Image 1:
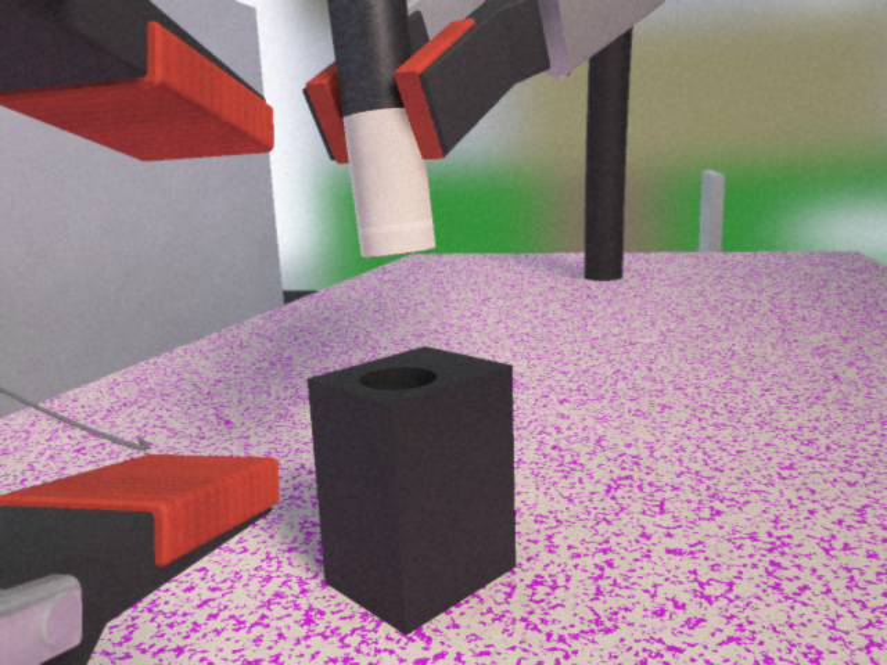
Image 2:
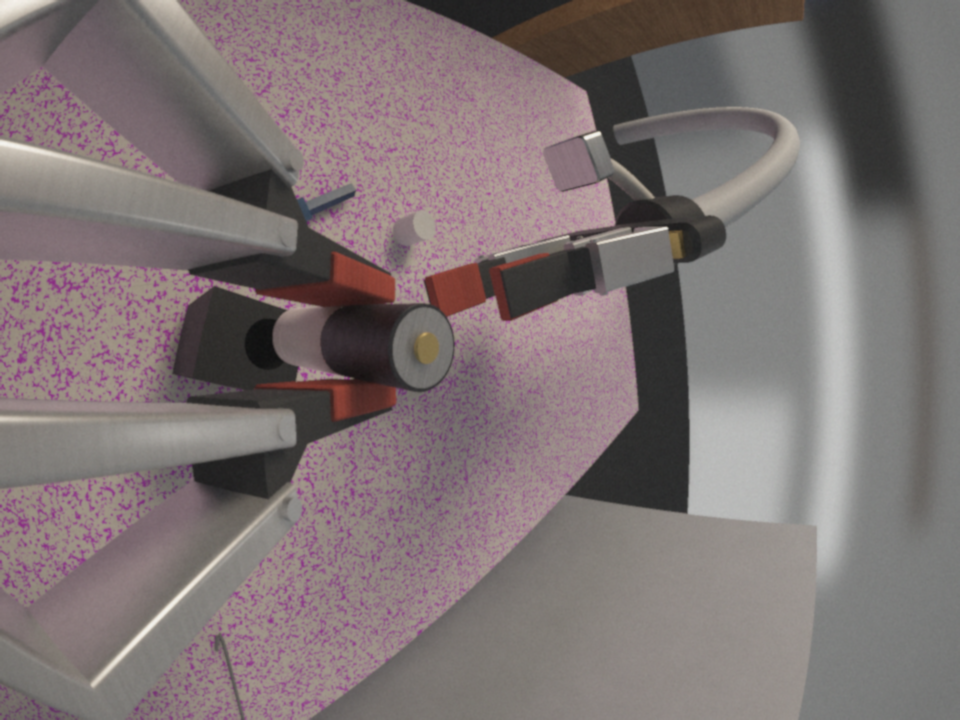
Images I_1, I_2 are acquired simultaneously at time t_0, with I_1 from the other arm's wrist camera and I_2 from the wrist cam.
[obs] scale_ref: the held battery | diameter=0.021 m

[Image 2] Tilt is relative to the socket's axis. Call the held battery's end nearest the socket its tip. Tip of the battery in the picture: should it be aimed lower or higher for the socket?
lower

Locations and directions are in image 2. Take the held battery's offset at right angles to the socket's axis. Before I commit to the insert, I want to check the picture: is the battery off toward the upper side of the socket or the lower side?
It's off toward the upper side in the picture.

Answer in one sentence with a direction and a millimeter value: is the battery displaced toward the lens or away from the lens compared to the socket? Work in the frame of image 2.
It is displaced 1.6 mm toward the lens.

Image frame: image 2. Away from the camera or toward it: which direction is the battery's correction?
Away from the camera.
